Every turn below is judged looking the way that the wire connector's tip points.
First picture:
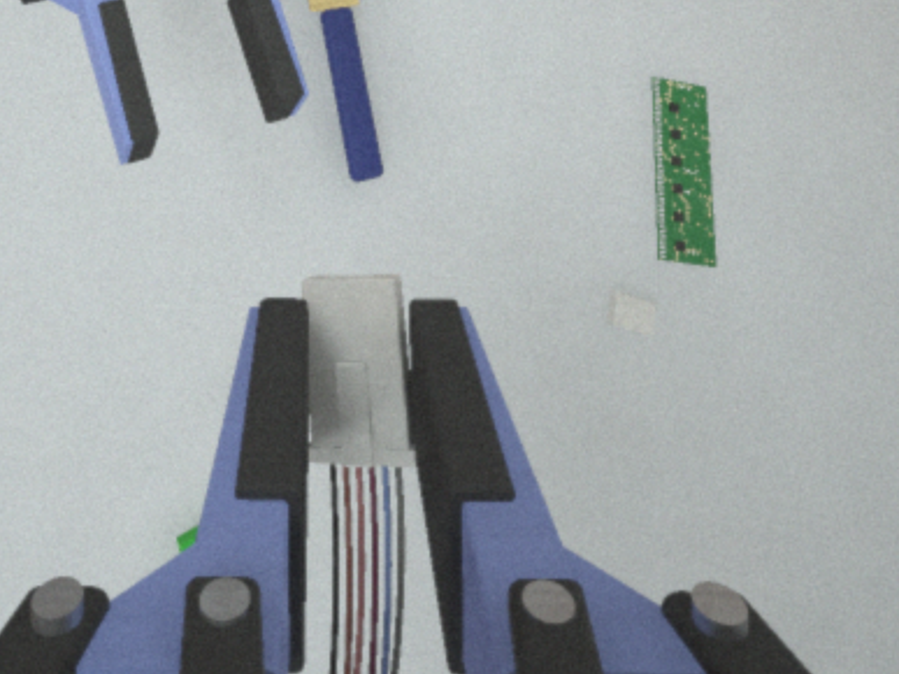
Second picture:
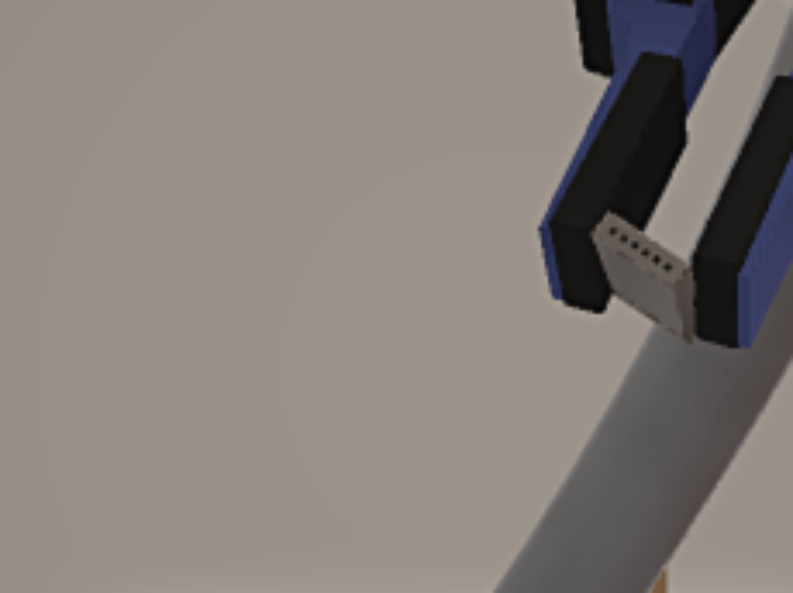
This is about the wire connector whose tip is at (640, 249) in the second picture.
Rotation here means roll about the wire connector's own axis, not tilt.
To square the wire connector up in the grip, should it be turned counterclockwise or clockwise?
Clockwise

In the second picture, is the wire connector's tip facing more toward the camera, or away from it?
Toward
